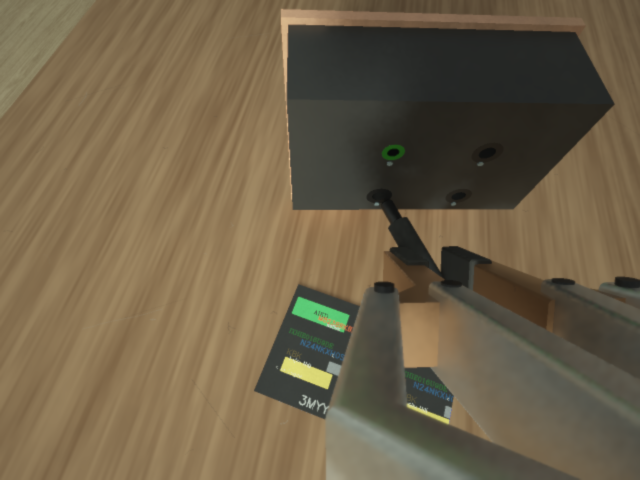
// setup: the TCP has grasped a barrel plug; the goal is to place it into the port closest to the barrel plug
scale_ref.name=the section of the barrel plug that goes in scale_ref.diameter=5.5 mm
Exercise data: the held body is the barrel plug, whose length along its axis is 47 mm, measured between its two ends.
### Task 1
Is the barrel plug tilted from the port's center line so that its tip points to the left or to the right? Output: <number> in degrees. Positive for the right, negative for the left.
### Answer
-21
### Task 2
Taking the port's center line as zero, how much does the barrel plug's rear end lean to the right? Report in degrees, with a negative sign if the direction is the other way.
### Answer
21
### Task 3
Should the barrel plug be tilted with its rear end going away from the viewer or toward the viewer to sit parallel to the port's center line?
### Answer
Toward
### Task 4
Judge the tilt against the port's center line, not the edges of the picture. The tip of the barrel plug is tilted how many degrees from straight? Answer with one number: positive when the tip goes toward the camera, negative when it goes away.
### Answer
+5°
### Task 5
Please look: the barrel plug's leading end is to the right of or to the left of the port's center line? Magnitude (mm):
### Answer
Right, 2 mm
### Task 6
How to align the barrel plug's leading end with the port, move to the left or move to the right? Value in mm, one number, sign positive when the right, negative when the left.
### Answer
-2
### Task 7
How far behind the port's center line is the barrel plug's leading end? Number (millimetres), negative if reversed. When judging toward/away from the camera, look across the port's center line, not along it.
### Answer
4
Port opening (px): (379, 196)
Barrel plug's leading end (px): (385, 202)
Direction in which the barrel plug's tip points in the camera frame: [-0.39, -0.83, 0.40]
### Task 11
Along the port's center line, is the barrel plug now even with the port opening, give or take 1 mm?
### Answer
Yes
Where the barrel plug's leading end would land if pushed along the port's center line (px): (385, 200)
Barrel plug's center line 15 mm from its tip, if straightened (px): (389, 234)
